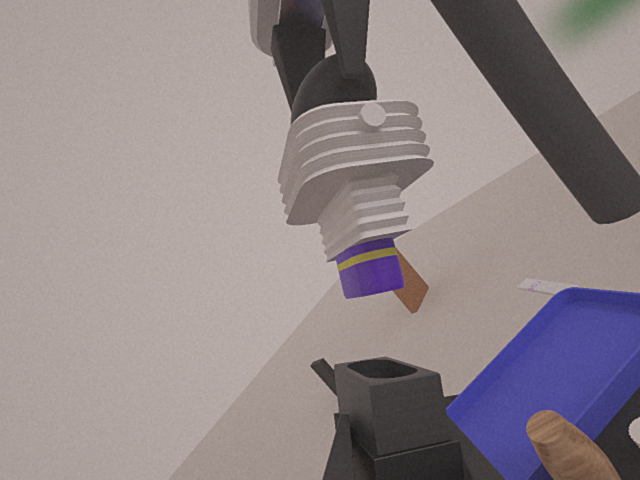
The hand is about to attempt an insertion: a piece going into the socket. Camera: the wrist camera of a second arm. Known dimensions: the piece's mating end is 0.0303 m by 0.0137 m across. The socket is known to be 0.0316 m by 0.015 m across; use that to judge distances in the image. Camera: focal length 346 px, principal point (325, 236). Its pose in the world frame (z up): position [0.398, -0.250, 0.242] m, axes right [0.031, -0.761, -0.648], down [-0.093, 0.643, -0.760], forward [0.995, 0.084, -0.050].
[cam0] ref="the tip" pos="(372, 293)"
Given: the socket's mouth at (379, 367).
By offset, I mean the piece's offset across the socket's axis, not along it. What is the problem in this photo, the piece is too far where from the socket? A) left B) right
B
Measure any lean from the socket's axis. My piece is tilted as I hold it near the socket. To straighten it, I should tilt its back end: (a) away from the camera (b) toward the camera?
a
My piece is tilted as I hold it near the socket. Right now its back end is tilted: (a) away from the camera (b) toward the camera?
b
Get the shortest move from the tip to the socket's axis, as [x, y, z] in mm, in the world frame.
[-2.1, 0.7, 1.2]
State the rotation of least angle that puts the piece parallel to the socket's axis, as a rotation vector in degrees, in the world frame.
[6, 2, 0]
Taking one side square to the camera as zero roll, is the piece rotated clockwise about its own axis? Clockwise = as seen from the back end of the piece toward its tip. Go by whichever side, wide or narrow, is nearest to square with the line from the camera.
No
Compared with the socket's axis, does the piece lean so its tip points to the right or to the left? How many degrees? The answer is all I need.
Right, 5.9°
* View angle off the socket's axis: 79.7°
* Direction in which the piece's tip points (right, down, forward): [0.22, 0.96, -0.16]
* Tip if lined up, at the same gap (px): (369, 294)
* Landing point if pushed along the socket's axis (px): (382, 365)
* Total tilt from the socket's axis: 6.4°
